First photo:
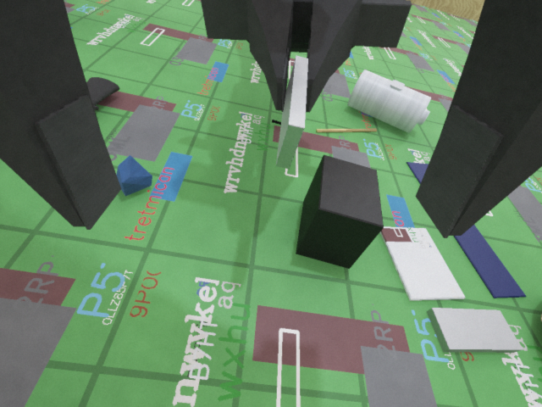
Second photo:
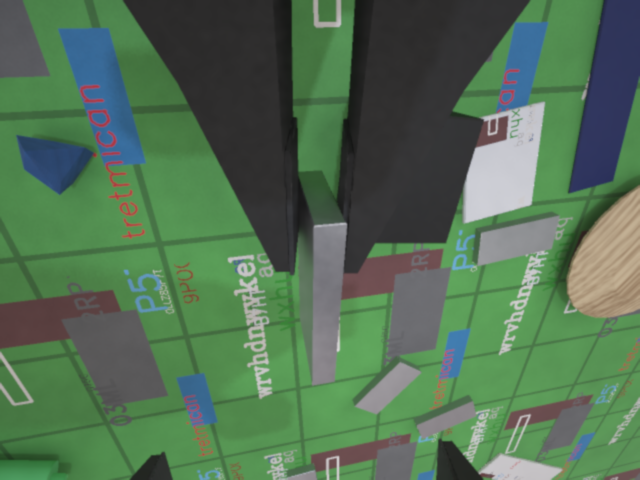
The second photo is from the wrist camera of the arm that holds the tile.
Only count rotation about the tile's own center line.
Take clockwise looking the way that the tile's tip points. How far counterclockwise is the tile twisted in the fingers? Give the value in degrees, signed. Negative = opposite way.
11.3
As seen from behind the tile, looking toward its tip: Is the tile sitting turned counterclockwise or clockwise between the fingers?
counterclockwise
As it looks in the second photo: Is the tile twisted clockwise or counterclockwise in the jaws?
counterclockwise
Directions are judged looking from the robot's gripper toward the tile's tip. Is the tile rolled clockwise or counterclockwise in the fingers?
counterclockwise
